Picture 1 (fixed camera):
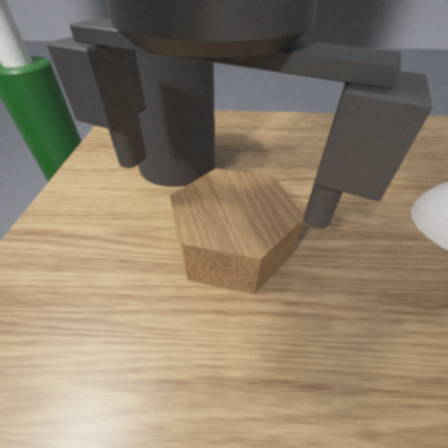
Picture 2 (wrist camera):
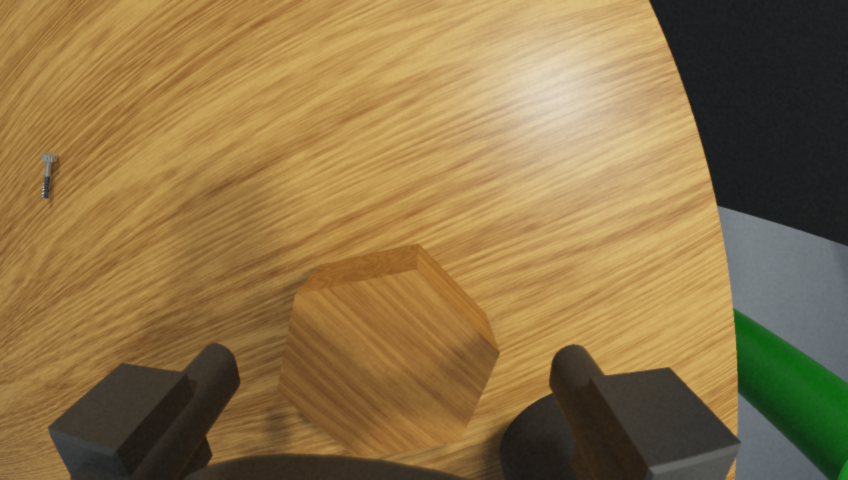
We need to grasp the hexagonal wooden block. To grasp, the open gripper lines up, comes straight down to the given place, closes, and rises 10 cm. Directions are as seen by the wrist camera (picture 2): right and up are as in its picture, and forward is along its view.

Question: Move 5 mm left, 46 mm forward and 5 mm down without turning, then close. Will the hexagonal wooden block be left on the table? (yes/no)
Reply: no

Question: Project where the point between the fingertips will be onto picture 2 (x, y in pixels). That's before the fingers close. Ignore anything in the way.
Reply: (387, 348)

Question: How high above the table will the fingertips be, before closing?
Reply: 15 mm
